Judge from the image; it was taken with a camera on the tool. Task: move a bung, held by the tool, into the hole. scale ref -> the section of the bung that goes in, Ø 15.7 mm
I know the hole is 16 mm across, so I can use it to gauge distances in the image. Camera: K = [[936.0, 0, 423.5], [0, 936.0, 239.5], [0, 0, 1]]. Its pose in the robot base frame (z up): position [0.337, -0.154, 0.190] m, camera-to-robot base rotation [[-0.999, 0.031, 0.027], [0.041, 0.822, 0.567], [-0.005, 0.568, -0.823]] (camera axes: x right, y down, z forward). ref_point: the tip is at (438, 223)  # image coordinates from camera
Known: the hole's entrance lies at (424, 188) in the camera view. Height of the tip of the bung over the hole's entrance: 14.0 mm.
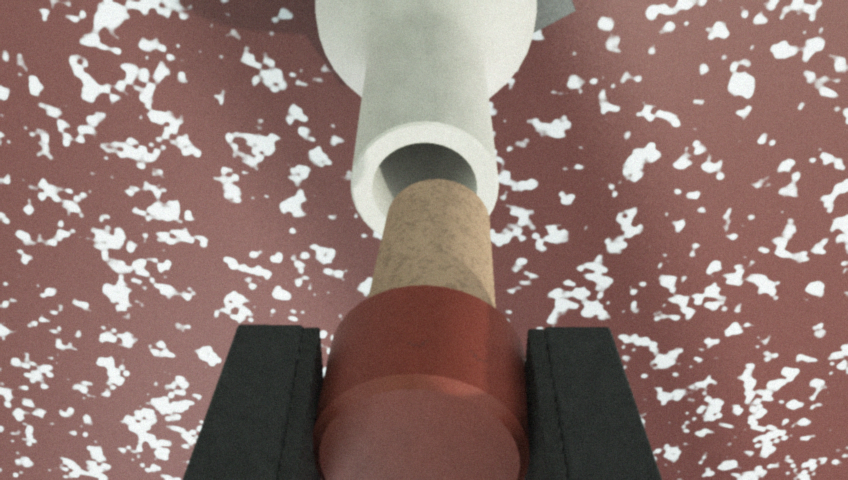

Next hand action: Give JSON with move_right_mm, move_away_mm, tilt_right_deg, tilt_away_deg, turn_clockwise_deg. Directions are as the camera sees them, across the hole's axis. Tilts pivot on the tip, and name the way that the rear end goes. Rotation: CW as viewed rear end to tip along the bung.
{"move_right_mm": -1.9, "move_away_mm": 3.0, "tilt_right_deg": 3, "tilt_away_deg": 0, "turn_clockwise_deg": 0}
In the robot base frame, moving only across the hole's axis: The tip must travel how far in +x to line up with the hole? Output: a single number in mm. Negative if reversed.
2.0
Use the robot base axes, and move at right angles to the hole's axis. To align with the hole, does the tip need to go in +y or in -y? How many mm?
+y, 2.9 mm
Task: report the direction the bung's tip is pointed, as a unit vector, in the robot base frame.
[-0.05, 0.00, -1.00]
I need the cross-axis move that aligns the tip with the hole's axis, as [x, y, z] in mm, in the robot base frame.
[2.0, 2.9, 0.0]
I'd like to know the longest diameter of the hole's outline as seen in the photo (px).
105 px
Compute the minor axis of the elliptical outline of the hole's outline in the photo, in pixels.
89 px
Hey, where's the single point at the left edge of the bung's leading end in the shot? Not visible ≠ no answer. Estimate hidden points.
(386, 222)
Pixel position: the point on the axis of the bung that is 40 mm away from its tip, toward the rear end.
(420, 439)
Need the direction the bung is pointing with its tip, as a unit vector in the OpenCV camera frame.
[0.06, -0.57, 0.82]
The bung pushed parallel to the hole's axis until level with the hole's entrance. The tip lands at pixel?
(437, 171)
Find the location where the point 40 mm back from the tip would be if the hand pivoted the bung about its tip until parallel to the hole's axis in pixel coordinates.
(441, 440)
